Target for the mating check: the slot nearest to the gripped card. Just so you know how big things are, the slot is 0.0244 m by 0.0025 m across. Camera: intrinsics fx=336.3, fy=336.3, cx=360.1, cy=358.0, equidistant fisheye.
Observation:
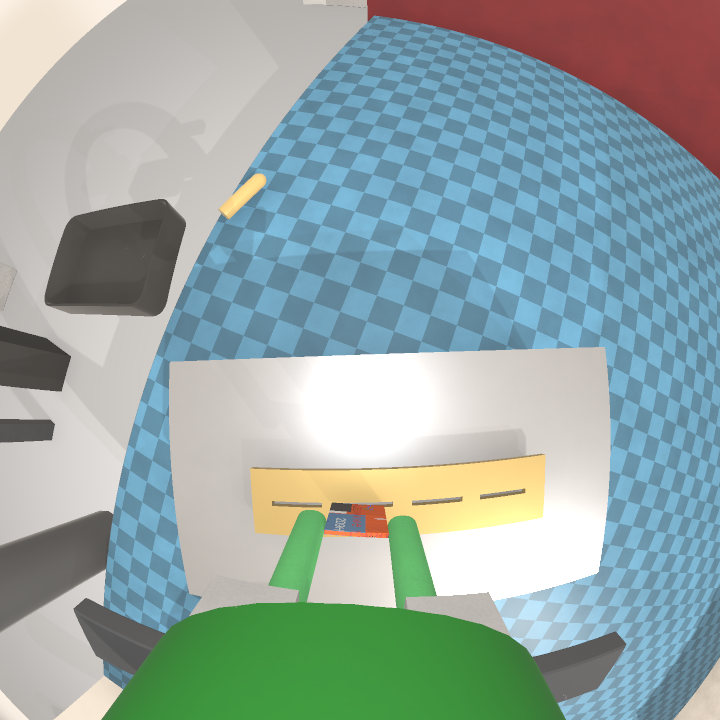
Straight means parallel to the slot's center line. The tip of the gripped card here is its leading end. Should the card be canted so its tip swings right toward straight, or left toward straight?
Right
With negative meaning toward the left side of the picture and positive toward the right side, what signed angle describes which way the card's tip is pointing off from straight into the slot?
-2°
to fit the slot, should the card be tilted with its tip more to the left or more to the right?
right
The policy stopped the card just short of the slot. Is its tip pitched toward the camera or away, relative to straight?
Its tip is pitched toward the camera.
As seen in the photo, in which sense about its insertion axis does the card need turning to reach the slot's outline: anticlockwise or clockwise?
anticlockwise
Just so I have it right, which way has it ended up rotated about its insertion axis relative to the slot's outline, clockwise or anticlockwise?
Clockwise
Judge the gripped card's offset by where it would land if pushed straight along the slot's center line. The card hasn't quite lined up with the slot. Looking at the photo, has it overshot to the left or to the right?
It has overshot to the left.
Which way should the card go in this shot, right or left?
It should go right.
